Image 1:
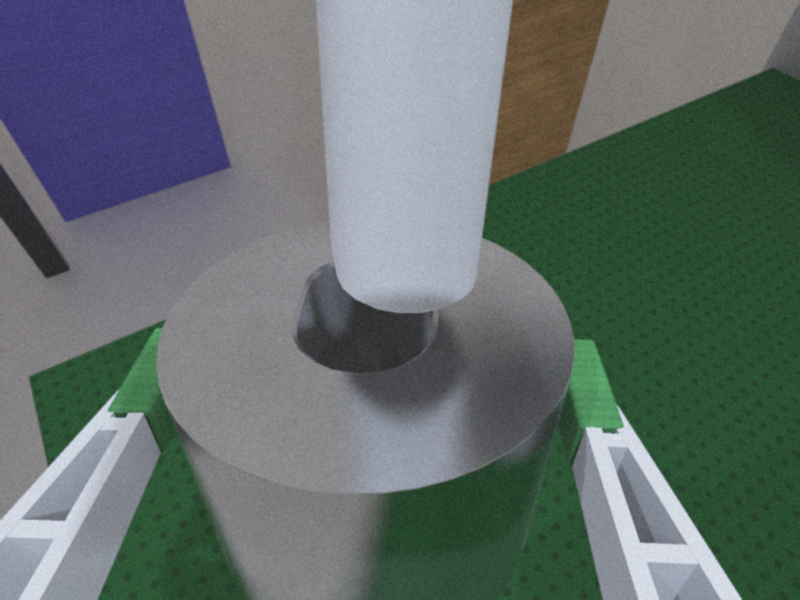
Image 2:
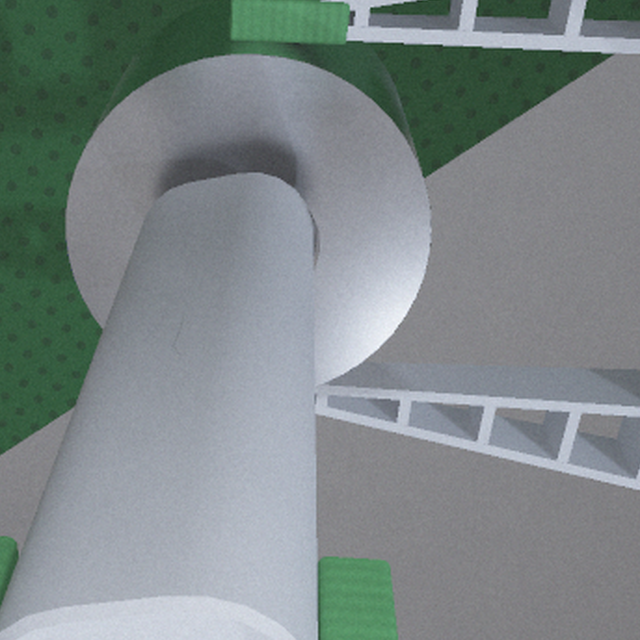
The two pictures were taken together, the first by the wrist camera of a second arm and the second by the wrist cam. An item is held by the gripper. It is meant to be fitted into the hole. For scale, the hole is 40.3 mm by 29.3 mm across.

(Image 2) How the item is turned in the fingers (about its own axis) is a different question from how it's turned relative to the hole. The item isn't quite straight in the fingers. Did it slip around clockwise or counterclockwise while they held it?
It slipped around counterclockwise, 13.7 degrees.
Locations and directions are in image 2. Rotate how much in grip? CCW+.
-13.7°
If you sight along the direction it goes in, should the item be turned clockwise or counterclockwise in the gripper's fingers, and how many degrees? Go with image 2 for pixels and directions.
Clockwise, 13.7 degrees
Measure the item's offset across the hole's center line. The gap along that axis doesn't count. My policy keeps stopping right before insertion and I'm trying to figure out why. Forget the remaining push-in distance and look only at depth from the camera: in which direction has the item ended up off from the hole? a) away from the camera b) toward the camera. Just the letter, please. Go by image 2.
b
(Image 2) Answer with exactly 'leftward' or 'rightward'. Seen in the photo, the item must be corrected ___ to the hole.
rightward
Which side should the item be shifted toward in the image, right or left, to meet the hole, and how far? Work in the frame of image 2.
Right, 1 mm
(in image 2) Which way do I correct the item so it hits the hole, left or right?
right
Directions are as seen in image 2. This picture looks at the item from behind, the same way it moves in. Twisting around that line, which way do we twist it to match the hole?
Clockwise.
